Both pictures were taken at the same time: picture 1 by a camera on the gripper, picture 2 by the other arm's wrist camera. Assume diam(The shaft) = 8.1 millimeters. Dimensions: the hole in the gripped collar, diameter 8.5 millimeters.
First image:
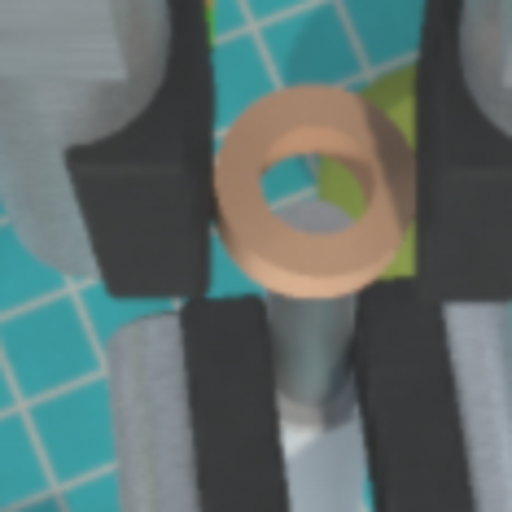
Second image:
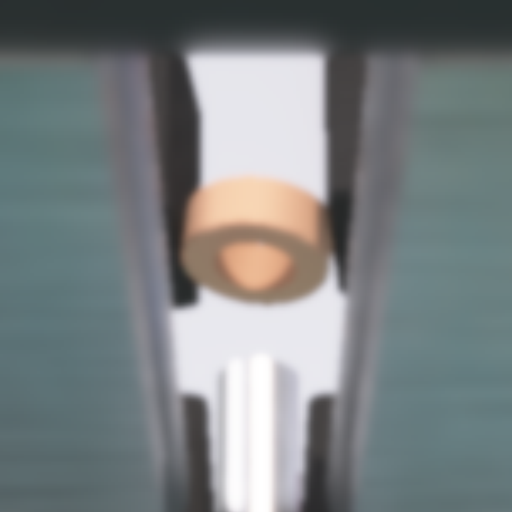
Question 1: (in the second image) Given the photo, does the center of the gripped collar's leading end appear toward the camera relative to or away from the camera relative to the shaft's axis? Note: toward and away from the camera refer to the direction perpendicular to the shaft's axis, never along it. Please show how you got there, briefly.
The second image: leading end at (255, 267), shaft at (258, 379)
The first image: leading end at (310, 205), shaft at (311, 245)
Let g be the gap along the axis, d the offset away from the second image's camera, and s the offset to the right in the second image
s ≈ -0.3 mm
In the second image it looks 10.9 mm out along the axis: 0.88 g - 0.48 d = 10.9
In the first image it looks 3.0 mm out along the axis: 0.36 g + 0.93 d + 0.12 s = 3.0
Solving: g = 11.7 mm, d = -1.3 mm
Answer: Toward
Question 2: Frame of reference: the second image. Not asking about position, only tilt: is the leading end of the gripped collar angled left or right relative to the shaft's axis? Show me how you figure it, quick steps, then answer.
Leading end at (255, 267)
10 mm back along its center line: (265, 180)
If it were straight, that would be at (255, 181)
The difference has a component of 10.5 px right
At about 9.69 px/mm, that's 10.5 / 9.69 = 1.1 mm
Its tail end leans asin(1.1 / 10) = 6° that way, so its leading end points left
Answer: Left
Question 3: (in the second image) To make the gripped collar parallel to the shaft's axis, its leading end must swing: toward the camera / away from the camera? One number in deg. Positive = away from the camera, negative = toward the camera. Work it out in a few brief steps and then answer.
Leading end at (255, 267)
10 mm back along its center line: (265, 180)
If it were straight, that would be at (255, 181)
The difference has a component of 1.9 px toward the camera
At about 6.21 px/mm, that's 1.9 / 6.21 = 0.3 mm
Its tail end leans asin(0.3 / 10) = 2° that way, so its leading end points away from the camera
Answer: -2
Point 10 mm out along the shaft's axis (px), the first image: (311, 198)
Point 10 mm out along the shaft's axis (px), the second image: (258, 290)
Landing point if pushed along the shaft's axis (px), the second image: (255, 372)
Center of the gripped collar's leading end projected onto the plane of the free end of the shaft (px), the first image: (309, 259)
